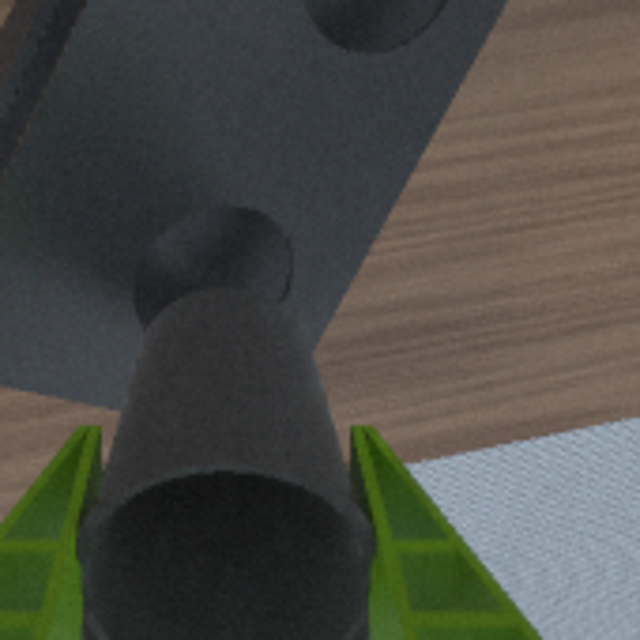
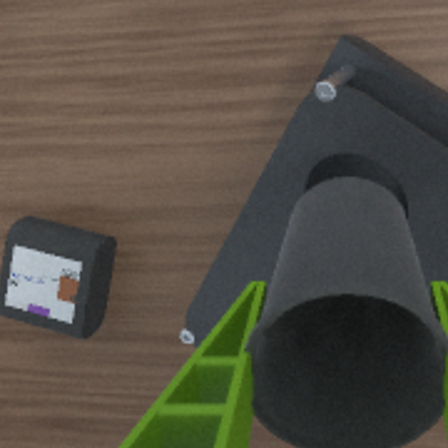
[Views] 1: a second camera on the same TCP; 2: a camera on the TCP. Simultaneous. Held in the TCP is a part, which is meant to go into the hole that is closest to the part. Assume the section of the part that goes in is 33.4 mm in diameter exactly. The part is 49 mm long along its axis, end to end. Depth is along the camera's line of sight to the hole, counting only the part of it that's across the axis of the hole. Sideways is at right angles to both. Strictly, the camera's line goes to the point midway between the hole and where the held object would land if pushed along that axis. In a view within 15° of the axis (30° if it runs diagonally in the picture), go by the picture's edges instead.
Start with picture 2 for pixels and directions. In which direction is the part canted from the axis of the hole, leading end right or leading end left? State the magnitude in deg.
left, 18°
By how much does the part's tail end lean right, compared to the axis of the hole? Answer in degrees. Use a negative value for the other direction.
+18
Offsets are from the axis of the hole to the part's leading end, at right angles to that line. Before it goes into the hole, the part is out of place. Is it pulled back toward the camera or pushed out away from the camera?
Pulled back
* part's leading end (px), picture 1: [225, 364]
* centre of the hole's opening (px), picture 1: [216, 282]
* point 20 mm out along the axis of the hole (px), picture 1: [249, 337]
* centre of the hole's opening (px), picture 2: [354, 203]
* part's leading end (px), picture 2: [348, 228]
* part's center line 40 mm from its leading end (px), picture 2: [348, 341]
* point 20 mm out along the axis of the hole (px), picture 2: [332, 239]
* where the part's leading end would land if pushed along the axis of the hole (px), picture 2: [369, 193]
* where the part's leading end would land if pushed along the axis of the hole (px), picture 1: [194, 305]
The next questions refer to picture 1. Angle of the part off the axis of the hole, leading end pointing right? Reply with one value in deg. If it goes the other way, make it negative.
+17
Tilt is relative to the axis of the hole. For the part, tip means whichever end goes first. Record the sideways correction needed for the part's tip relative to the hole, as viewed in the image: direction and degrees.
Left, 17°
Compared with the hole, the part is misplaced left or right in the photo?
Left
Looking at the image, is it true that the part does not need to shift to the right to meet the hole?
No
